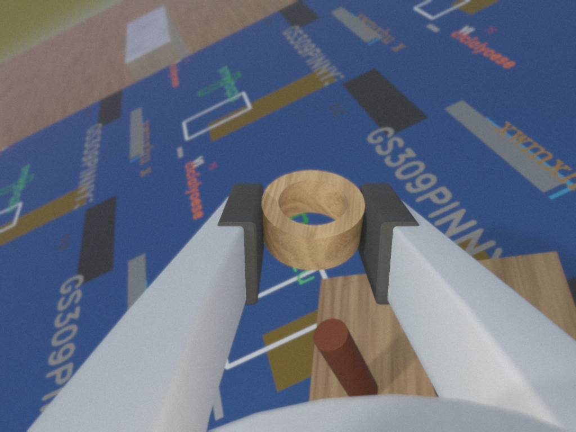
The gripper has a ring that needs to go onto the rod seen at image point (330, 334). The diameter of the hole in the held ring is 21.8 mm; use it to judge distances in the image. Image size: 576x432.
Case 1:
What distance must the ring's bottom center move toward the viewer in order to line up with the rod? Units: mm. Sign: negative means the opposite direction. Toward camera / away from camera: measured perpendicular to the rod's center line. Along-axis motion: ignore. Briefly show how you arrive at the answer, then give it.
Bottom at (311, 234), rod at (330, 334)
Gap along the axis ≈ 41.4 mm
Pushed straight on, it lands at (345, 302)
Its miss has a component of 21.0 px away from the viewer
Scale that way ≈ 2.17 px/mm
Offset = 21.0 / 2.17 = 9.7 mm
Answer: 9.7
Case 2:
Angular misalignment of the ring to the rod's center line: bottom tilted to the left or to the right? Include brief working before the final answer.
Bottom at (311, 234)
10 mm back along its center line: (312, 211)
If it were straight, that would be at (301, 213)
The difference has a component of 10.7 px to the right
At about 3.12 px/mm, that's 10.7 / 3.12 = 3.4 mm
Its tail end leans asin(3.4 / 10) = 20° that way, so its bottom points to the left
Answer: Left
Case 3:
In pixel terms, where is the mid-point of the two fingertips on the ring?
(311, 217)
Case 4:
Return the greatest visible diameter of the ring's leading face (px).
97
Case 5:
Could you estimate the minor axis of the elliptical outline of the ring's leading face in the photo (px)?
68
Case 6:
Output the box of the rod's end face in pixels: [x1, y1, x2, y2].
[313, 318, 347, 351]
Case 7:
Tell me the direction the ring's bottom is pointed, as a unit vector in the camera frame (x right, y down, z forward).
[0.00, 0.74, 0.68]
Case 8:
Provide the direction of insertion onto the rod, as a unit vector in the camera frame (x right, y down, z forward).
[0.36, 0.67, 0.65]
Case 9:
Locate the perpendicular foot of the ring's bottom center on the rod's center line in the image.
(291, 268)
